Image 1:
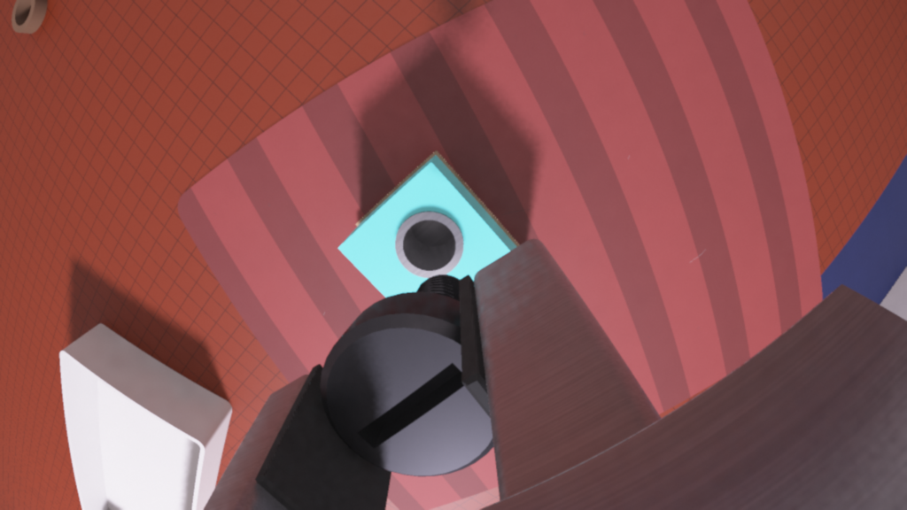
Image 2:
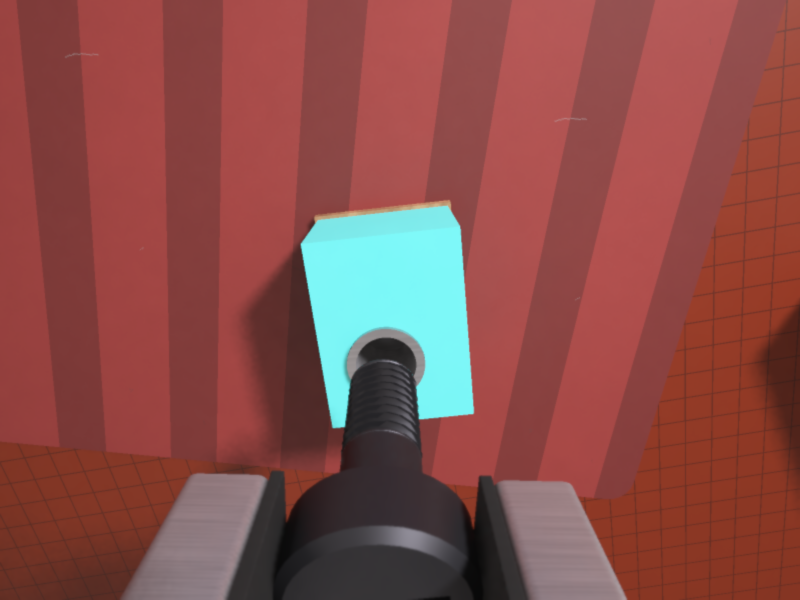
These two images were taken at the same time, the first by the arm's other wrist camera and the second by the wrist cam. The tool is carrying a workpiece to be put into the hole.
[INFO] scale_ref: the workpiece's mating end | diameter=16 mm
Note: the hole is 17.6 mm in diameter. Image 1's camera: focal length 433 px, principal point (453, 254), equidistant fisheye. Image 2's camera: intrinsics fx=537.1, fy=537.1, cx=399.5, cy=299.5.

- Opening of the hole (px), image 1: (429, 245)
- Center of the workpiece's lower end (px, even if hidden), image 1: (444, 301)
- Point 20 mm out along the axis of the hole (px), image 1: (425, 265)
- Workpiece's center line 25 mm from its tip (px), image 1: (433, 336)
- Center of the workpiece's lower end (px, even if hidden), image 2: (383, 386)
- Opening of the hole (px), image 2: (386, 365)
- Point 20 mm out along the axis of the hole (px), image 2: (385, 399)
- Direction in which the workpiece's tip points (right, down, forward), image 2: [-0.02, -0.44, 0.90]
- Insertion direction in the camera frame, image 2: [-0.01, -0.33, 0.95]
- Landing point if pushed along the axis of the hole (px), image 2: (384, 336)
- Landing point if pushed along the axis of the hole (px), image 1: (445, 266)
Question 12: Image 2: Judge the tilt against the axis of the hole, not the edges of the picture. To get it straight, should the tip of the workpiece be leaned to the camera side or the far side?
Lean it 7° to the far side.
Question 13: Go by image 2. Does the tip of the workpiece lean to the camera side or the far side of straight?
It leans to the camera side, by 7°.
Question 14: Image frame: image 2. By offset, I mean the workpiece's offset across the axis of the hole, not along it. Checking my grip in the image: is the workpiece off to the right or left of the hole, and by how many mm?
Left, 0.7 mm
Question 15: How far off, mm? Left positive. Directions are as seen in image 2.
0.7 mm
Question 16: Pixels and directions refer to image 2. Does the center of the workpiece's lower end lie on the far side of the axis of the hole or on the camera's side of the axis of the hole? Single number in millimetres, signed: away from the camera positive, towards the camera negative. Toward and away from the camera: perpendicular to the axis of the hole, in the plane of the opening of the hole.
-8.9
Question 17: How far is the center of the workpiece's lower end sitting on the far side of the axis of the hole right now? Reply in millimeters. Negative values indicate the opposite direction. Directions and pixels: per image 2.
-8.9
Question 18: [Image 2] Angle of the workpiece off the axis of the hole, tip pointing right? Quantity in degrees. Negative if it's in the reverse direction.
0
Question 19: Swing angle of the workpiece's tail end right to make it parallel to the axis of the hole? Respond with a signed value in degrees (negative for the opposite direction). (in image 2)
0
